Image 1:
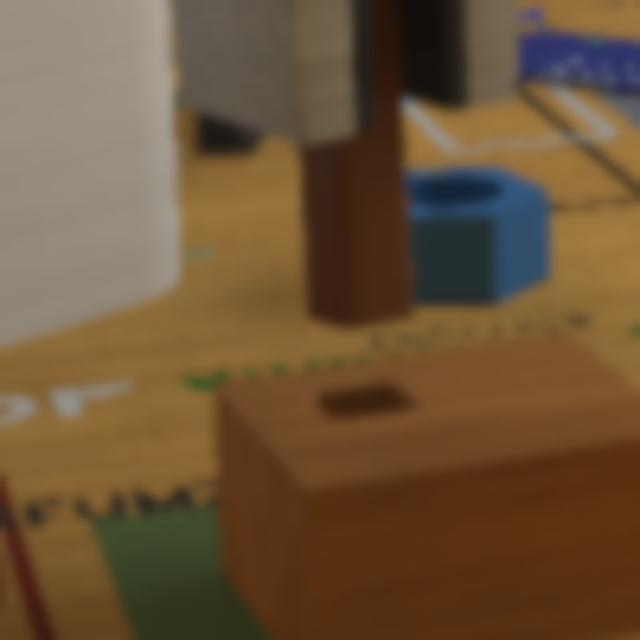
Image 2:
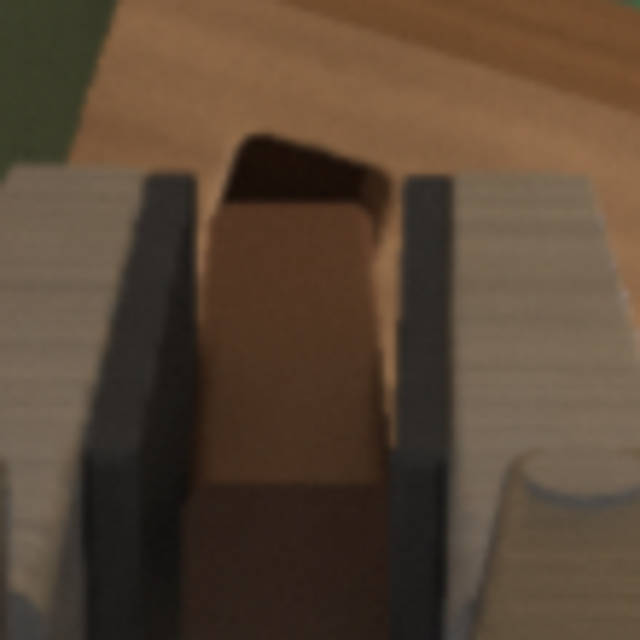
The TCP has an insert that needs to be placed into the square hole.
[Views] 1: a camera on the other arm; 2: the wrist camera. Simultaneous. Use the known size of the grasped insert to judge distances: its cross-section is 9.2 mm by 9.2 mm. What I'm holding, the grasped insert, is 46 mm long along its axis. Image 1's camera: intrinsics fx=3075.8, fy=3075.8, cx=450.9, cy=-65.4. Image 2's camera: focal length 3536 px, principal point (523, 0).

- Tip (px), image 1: (360, 318)
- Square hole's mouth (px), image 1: (363, 399)
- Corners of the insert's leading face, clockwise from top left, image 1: (302, 318), (370, 305), (418, 317), (349, 331)
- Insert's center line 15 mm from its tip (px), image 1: (353, 182)
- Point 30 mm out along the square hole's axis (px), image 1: (354, 135)
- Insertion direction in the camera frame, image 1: [0.03, 0.98, 0.19]
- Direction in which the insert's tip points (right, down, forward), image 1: [0.05, 0.99, 0.09]
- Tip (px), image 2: (289, 282)
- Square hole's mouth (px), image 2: (295, 224)
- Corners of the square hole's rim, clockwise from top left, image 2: (242, 128), (397, 176), (348, 319), (194, 272)
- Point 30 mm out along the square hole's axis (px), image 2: (270, 435)
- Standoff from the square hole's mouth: 9.4 mm
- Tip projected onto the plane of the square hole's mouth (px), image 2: (296, 223)
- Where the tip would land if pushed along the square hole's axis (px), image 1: (363, 399)
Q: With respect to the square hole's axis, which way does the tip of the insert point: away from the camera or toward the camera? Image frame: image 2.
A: Away
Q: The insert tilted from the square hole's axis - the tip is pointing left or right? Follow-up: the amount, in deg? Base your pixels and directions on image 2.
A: Left, 2 degrees
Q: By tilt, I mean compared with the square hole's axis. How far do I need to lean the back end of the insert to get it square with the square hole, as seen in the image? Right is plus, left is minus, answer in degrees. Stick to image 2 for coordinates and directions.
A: -2°
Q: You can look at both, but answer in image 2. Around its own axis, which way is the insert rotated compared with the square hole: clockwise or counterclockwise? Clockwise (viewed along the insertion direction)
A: Counterclockwise
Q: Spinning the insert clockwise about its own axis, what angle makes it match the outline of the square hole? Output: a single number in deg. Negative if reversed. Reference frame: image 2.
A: 17
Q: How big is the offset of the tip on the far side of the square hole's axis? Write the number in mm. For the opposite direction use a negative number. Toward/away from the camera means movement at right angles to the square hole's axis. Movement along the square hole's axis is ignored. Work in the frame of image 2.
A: -0.1
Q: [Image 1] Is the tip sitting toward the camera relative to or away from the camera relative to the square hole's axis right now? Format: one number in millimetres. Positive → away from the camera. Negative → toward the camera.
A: 0.1
